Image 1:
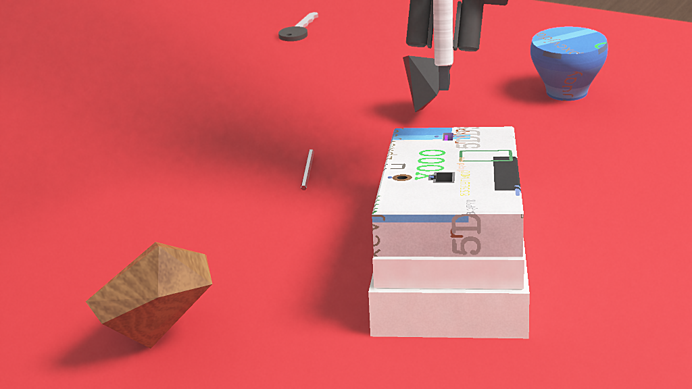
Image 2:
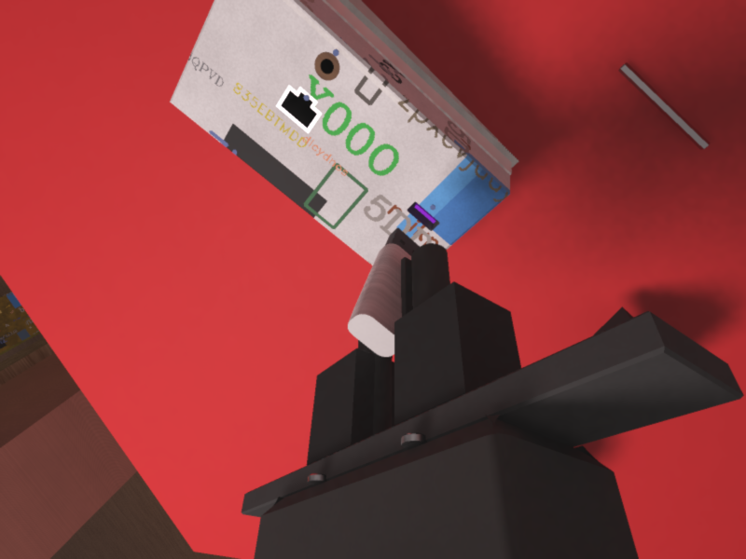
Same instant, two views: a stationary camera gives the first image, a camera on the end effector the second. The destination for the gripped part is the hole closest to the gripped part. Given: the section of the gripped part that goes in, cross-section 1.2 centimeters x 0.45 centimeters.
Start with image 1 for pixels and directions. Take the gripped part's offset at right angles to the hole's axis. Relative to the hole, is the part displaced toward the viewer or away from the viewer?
Toward the viewer

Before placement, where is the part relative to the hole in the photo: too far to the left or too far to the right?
It's too far to the left.

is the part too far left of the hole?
yes

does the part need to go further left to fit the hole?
no
